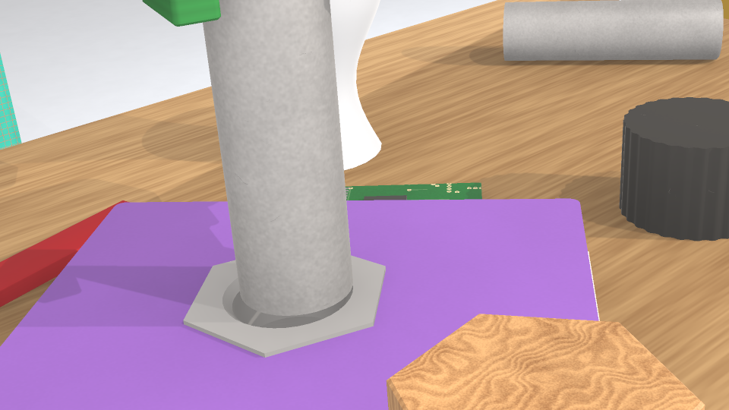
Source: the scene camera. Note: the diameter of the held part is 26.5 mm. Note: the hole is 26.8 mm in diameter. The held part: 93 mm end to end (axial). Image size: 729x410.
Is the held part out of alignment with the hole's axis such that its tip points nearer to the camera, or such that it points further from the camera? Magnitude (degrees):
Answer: 1° nearer
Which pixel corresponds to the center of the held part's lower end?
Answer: (296, 286)
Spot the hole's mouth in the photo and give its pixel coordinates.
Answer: (287, 292)
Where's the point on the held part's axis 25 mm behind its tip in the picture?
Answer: (286, 188)
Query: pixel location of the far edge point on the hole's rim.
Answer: (284, 265)
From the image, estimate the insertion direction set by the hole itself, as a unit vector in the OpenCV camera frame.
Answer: [0.07, 0.90, 0.43]
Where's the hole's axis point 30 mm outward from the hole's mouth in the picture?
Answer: (273, 175)
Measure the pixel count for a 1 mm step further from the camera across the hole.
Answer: 2.1
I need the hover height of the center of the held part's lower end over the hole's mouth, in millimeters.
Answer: 1.4
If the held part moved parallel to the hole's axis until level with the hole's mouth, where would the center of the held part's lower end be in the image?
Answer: (297, 291)
